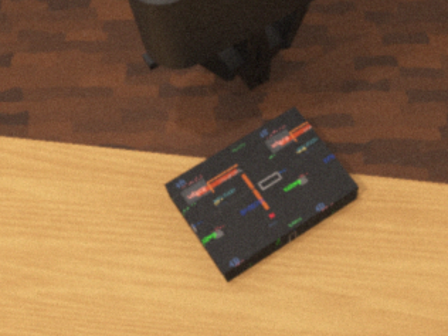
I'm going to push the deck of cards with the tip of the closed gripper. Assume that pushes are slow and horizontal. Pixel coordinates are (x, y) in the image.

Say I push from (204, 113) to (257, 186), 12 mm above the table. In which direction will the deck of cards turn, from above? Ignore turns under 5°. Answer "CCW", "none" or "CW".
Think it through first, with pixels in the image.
In the image, it goes mostly down.
The center of mass is at (262, 192).
The push's line passes through the center of mass.
Pushing down, through the center of mass, slides it with almost no turn.
Answer: none
